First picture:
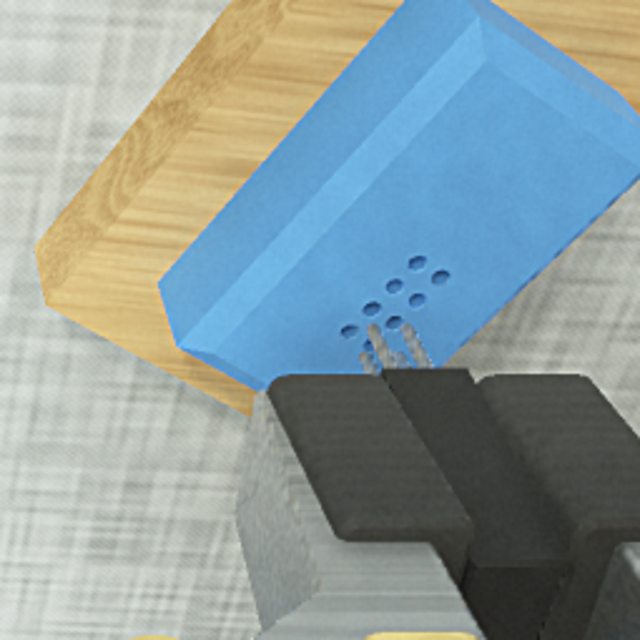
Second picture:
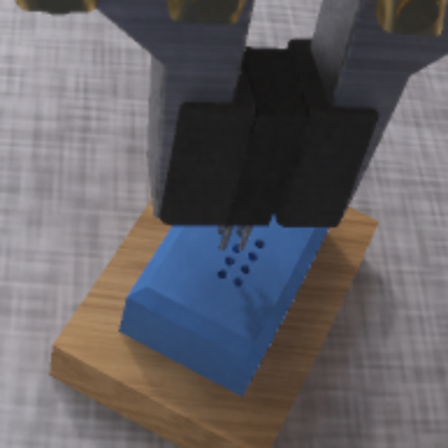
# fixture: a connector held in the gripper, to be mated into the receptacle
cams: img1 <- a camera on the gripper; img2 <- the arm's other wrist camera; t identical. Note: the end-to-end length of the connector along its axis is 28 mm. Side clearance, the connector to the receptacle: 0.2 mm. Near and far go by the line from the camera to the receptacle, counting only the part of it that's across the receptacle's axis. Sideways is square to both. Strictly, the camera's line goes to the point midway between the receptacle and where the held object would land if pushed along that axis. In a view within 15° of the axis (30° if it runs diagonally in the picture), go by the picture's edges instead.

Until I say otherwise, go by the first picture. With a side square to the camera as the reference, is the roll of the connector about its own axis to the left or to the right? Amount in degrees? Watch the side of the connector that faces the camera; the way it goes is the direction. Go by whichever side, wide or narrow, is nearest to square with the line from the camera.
right, 31 degrees
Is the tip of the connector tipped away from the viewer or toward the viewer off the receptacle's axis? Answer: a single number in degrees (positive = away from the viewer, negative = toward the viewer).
0
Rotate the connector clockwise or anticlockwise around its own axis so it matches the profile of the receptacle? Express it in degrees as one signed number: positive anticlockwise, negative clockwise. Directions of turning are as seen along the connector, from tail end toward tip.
-31
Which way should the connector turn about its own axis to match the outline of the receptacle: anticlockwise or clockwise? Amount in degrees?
clockwise, 31 degrees
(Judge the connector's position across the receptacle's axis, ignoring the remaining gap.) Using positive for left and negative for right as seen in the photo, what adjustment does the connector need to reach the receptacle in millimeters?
-3.2 mm
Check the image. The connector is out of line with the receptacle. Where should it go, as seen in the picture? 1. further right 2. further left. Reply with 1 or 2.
1
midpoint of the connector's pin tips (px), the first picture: [377, 369]
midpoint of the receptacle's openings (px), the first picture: [394, 305]
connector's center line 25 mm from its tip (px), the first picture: [481, 593]
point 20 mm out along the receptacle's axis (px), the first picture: [472, 459]
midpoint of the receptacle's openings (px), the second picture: [241, 258]
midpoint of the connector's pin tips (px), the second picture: [228, 224]
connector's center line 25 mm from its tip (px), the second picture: [269, 100]
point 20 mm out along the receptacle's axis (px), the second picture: [273, 172]
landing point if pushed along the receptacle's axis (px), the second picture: [216, 259]
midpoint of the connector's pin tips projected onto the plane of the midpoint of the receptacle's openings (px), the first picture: [348, 307]
